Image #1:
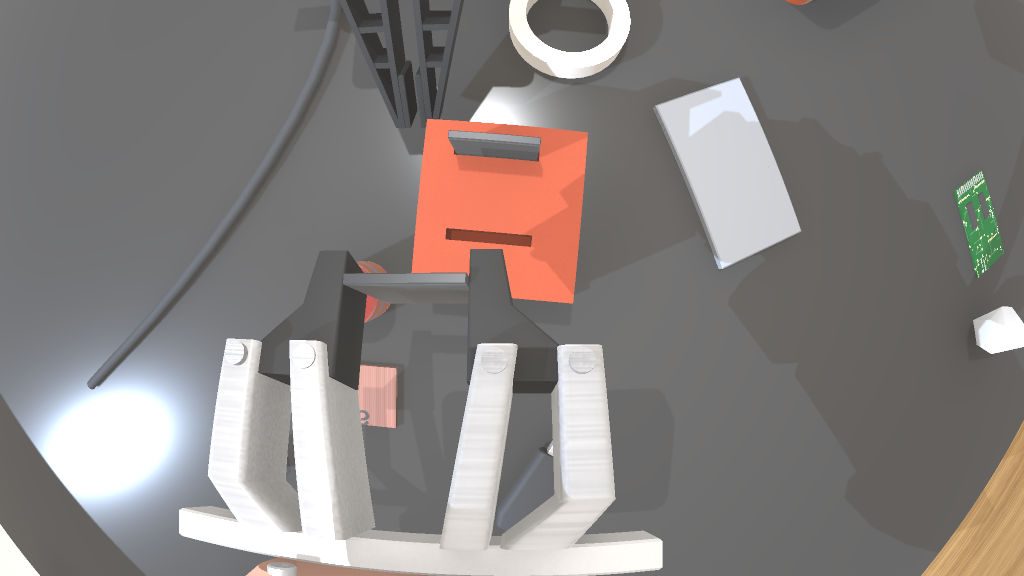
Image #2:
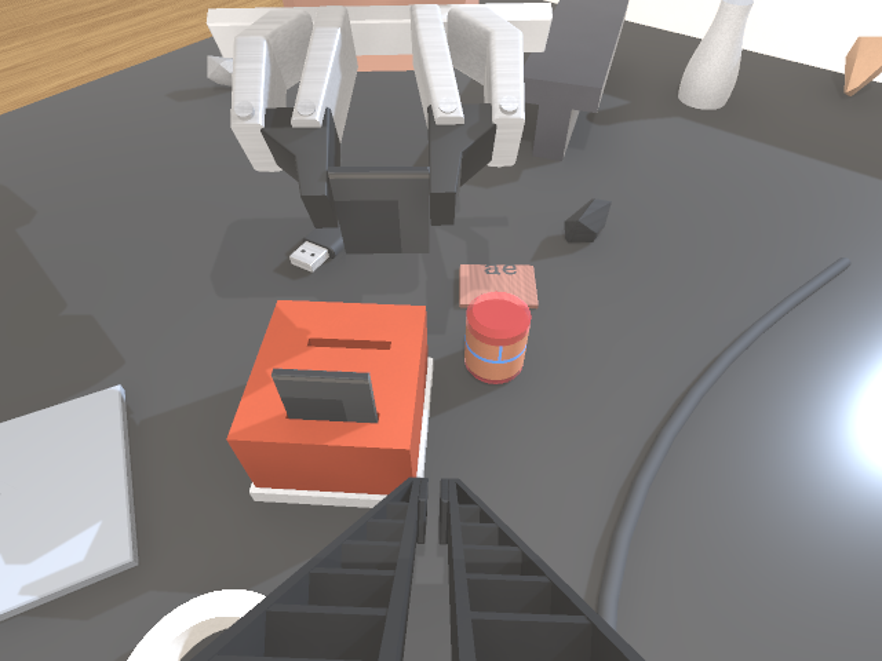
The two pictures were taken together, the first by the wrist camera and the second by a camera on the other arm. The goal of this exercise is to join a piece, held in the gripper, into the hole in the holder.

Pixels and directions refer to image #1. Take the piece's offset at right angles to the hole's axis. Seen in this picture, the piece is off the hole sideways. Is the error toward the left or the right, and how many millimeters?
Toward the left, 12.8 mm

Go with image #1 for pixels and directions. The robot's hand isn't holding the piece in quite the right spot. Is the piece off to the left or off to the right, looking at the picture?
It's off to the left.

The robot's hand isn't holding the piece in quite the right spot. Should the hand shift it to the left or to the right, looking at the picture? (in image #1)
It should shift it to the right.

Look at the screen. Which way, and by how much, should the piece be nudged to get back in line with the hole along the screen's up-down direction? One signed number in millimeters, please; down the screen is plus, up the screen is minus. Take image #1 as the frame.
-16.2 mm

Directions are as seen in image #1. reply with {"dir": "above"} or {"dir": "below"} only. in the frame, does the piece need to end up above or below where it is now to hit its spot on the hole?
{"dir": "above"}

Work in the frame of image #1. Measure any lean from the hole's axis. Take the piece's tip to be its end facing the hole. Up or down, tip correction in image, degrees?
Up 12°

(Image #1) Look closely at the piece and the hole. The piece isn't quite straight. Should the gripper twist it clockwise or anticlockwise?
clockwise
